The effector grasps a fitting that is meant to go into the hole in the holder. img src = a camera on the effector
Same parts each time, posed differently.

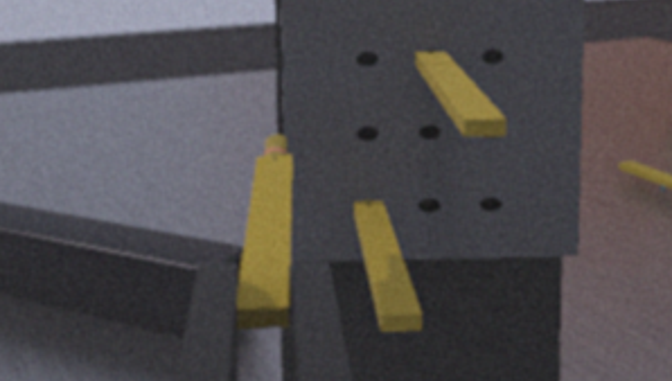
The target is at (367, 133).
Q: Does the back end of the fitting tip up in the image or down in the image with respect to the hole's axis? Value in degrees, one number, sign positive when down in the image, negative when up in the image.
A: 3
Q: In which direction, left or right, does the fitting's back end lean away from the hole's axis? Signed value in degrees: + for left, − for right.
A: 2
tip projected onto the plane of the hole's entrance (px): (275, 107)

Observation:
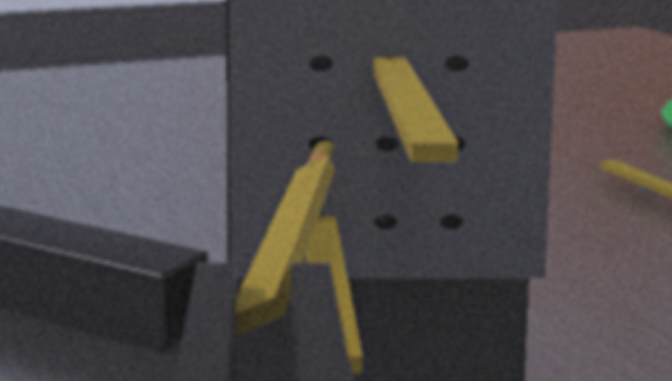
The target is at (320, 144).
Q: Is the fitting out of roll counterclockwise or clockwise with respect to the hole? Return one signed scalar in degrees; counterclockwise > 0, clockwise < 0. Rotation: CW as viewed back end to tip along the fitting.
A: 27
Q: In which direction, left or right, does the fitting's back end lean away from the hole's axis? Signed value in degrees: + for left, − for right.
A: 9
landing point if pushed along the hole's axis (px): (321, 132)

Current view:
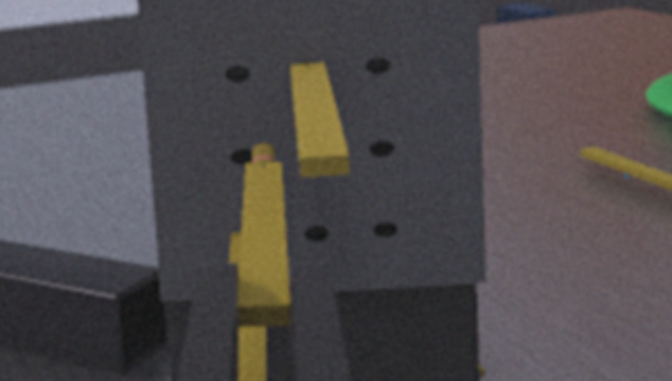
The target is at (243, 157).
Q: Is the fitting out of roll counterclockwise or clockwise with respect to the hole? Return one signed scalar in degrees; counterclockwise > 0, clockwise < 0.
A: -1
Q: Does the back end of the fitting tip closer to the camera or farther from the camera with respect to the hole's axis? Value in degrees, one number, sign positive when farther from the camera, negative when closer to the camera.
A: 0
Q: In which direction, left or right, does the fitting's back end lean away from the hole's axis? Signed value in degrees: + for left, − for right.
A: 0
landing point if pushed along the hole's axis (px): (263, 146)

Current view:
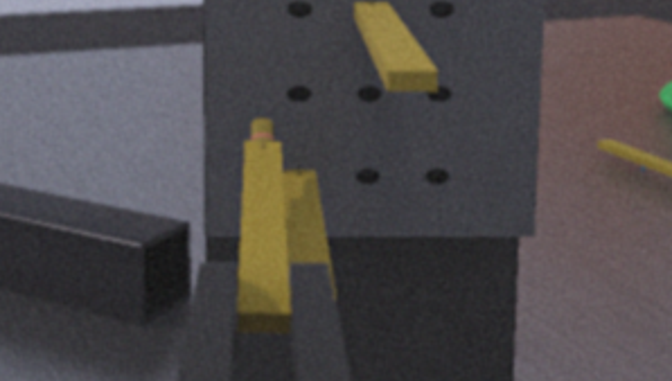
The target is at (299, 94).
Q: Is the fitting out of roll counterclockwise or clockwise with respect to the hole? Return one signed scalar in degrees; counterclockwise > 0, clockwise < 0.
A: -2
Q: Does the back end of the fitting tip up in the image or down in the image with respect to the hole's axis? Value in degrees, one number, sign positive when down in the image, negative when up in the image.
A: 5
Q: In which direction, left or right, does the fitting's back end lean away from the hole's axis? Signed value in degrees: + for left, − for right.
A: 0
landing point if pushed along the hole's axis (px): (262, 120)

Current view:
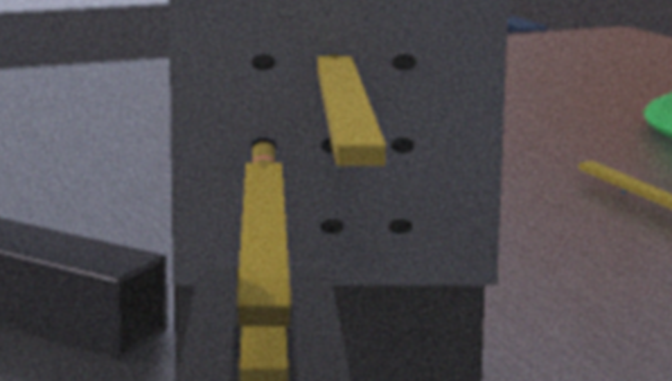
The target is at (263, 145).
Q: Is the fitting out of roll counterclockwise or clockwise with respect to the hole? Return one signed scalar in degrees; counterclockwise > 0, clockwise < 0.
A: 0
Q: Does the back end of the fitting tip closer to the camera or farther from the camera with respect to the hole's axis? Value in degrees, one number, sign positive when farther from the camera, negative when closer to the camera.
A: 0
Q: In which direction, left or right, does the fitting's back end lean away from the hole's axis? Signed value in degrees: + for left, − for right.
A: 0
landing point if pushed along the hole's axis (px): (263, 145)

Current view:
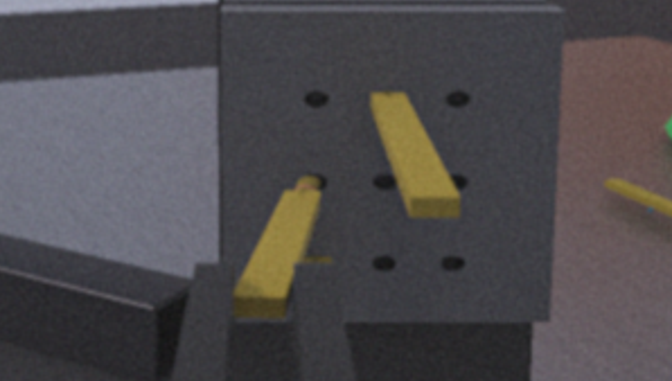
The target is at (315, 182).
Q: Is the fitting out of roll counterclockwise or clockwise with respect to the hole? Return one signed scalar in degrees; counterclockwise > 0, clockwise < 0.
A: 0
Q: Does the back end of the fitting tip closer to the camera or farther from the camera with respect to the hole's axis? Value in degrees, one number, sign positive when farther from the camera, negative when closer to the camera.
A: -6
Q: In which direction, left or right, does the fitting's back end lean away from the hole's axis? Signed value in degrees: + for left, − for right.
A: 6
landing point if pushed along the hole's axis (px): (309, 182)

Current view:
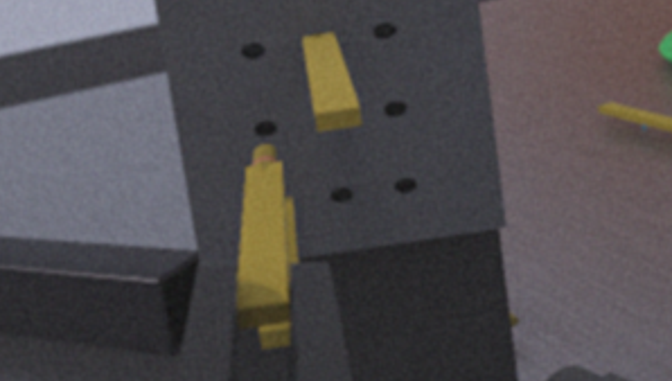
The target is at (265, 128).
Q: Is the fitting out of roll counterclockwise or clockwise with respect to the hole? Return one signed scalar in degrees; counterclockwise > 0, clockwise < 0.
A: 0
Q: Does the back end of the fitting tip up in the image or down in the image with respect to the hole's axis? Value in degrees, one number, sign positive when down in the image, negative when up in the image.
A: 0
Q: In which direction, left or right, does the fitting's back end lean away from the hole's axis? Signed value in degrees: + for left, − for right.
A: 0
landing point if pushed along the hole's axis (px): (265, 129)

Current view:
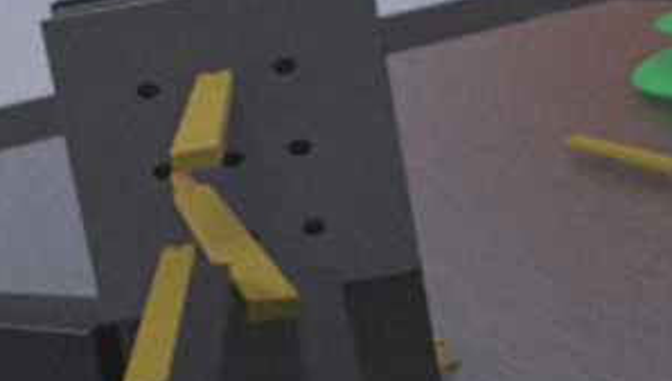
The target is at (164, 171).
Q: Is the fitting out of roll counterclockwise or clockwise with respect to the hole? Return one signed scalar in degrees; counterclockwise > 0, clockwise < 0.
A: -10
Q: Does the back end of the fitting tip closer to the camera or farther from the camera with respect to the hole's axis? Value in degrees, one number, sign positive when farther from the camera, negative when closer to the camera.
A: -6
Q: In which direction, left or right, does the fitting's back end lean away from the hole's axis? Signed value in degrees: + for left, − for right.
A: -12
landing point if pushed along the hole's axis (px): (183, 168)
